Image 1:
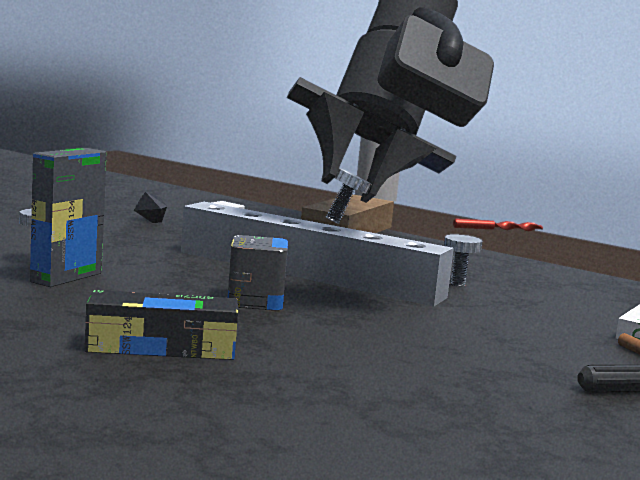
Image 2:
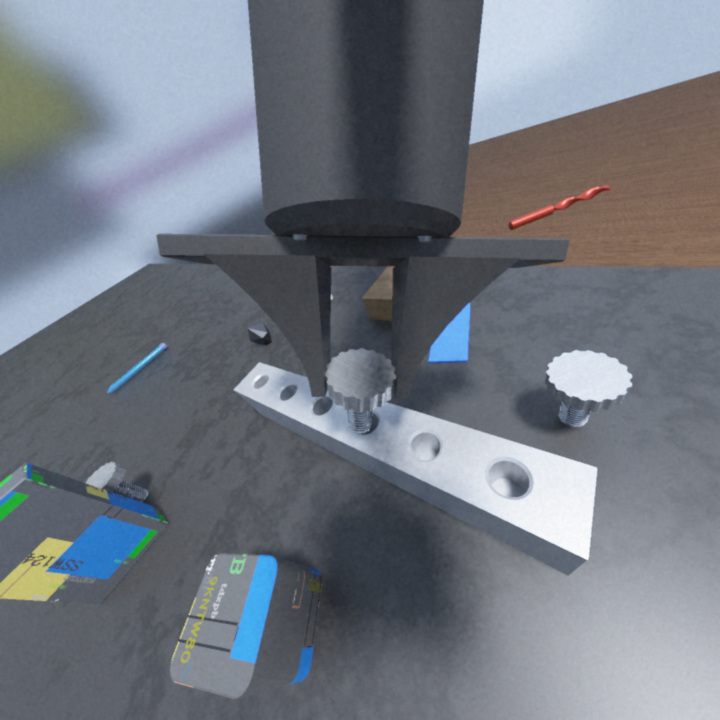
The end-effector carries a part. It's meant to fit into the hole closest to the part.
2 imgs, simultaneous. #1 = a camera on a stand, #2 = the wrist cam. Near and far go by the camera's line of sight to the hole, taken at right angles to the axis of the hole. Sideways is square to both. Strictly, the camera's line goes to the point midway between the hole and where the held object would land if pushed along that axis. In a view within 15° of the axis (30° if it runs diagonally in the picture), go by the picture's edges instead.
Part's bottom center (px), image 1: [332, 220]
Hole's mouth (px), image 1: [330, 229]
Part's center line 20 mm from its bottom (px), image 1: [346, 191]
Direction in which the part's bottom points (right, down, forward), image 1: [-0.44, 0.89, 0.12]
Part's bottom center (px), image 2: [359, 423]
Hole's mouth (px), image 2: [365, 421]
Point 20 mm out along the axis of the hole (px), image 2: [348, 395]
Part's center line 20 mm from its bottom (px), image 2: [360, 392]
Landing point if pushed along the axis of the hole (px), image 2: [365, 431]
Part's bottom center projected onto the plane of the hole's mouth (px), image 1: [331, 231]

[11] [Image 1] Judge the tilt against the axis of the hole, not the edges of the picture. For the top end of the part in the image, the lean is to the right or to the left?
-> right

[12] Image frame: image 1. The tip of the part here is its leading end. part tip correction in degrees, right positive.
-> 21.1

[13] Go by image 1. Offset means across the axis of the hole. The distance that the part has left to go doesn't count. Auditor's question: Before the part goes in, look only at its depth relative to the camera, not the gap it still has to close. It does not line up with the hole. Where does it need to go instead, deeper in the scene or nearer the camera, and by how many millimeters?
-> Deeper in the scene, 5.0 mm

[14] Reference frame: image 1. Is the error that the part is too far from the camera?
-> No

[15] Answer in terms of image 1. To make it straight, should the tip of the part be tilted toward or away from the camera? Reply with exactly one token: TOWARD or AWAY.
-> AWAY

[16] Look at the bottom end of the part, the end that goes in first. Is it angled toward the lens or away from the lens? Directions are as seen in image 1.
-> toward

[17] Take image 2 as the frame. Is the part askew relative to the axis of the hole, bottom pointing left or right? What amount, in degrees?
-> 19.8° left

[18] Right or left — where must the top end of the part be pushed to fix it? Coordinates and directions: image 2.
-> It must be pushed to the left.
